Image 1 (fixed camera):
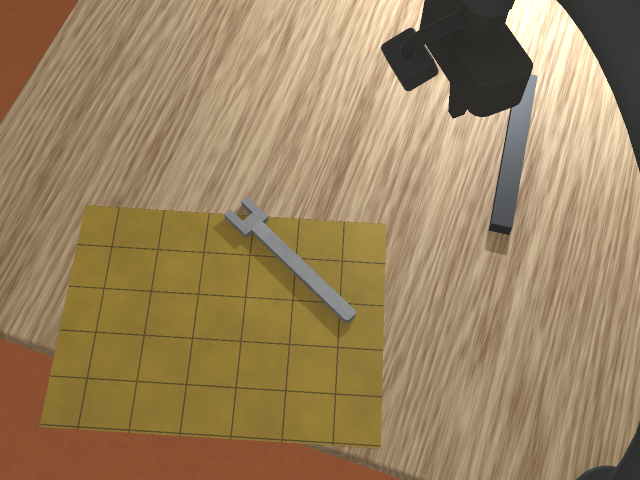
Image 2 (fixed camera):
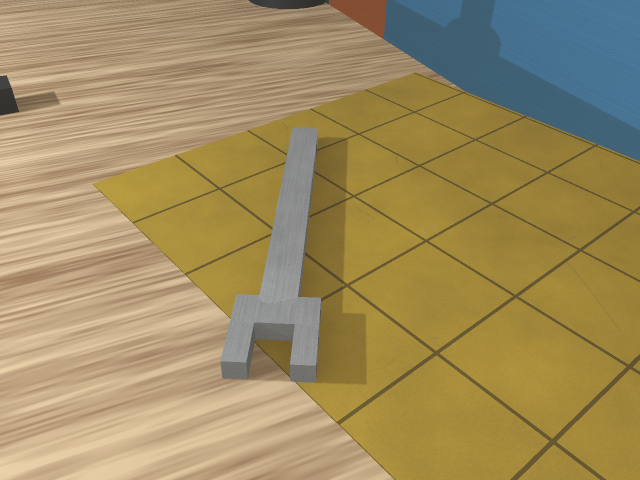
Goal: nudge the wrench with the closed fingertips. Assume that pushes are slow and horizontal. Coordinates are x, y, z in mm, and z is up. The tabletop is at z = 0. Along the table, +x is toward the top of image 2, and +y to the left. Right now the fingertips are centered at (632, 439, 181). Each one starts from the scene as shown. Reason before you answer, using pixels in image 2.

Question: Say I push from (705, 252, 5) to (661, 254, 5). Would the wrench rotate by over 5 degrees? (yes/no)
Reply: Center of mass: (290, 233)
Path: (308, 109) to (304, 138)
The line of the push goes through the center of mass.
That leaves almost no lever to turn it.
Answer: no

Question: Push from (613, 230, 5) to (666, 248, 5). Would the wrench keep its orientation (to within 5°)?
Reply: Center of mass: (290, 233)
Path: (343, 177) to (313, 134)
Looking along the push, its line passes 45 mm right of the center of mass.
The fingertip meets that side 68° from head-on, so it slides along it, and the force ends up near the center of mass.
Answer: Yes
